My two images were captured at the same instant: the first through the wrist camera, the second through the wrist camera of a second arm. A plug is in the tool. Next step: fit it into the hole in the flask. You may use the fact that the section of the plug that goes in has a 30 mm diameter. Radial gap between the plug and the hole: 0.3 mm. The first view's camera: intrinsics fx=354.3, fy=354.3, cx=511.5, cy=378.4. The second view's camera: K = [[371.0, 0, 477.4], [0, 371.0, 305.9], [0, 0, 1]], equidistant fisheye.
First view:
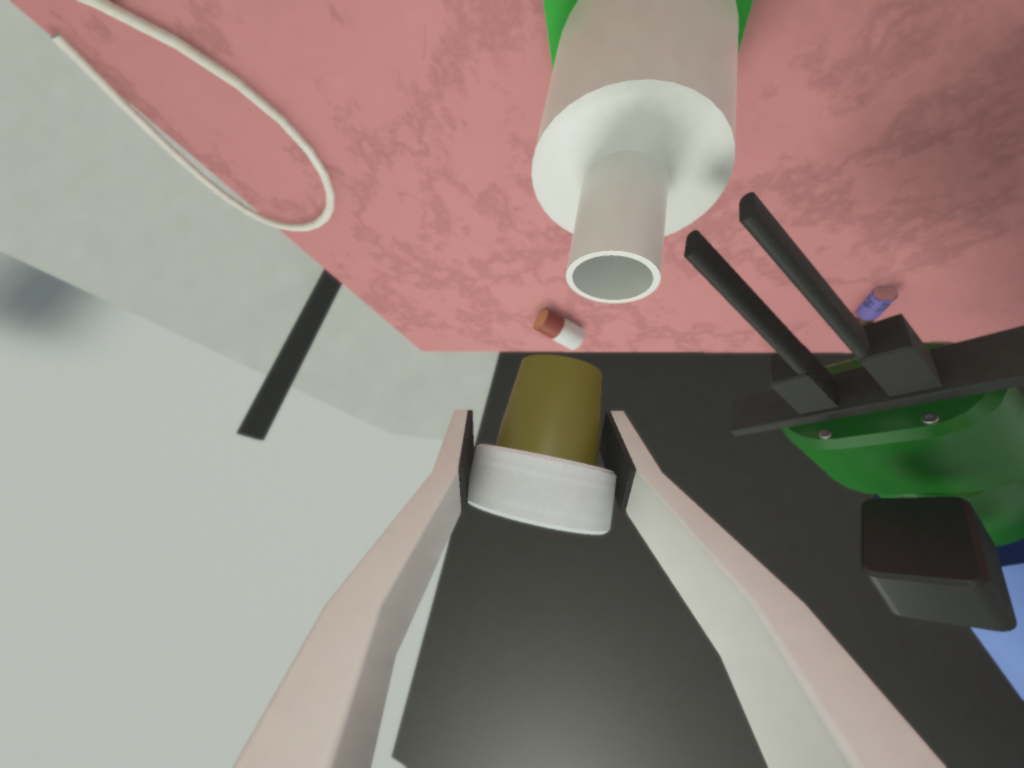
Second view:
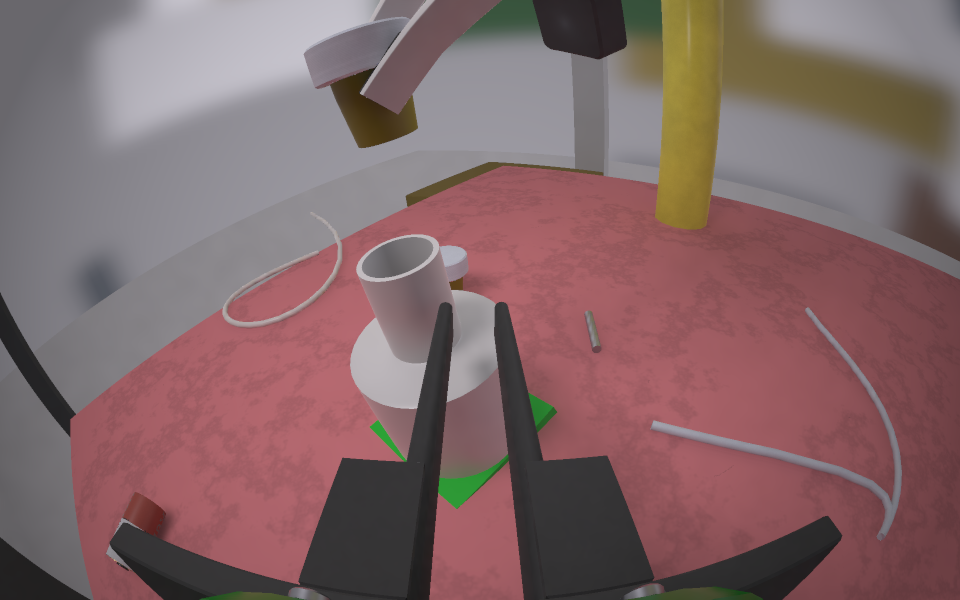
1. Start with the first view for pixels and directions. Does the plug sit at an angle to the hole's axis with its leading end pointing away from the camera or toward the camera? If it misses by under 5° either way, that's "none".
none

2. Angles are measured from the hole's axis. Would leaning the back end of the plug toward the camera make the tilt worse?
No

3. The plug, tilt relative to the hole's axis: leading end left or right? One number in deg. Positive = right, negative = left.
+1

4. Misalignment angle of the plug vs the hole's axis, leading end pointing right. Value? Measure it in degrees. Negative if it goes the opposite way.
+1

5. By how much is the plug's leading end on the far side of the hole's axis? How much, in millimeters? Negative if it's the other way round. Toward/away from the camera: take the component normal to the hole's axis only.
-16.5

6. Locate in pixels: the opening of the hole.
(611, 279)

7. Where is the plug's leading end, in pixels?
(560, 368)

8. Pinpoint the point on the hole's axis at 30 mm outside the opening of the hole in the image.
(602, 351)

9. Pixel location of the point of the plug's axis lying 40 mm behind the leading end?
(537, 498)

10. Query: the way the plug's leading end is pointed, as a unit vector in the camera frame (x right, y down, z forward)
[0.20, -0.95, 0.23]

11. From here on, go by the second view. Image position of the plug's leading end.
(388, 136)

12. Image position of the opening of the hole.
(397, 256)

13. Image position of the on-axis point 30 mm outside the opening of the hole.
(374, 188)

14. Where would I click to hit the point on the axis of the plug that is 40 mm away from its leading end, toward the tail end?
(359, 44)

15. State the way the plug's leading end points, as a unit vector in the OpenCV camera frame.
[0.21, 0.76, 0.62]

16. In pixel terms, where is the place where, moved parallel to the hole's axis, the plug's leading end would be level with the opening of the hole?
(415, 231)

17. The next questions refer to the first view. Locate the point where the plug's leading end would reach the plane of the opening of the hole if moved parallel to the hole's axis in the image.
(580, 250)

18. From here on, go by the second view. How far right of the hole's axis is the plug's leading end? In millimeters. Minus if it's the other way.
+10.5

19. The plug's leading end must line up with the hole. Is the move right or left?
left
